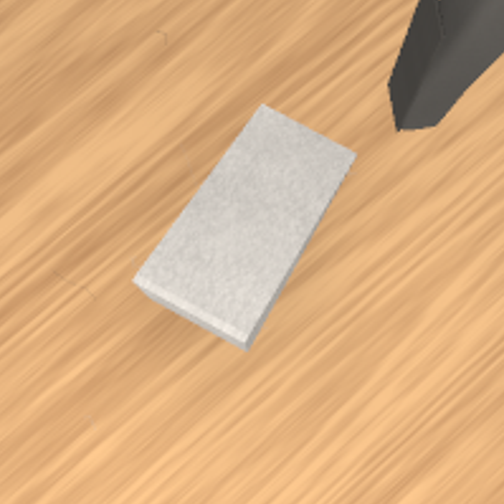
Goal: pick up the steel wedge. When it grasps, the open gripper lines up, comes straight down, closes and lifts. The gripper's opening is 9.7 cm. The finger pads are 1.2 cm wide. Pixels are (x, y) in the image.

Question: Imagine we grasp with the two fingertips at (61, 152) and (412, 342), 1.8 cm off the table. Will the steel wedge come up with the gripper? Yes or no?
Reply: Yes
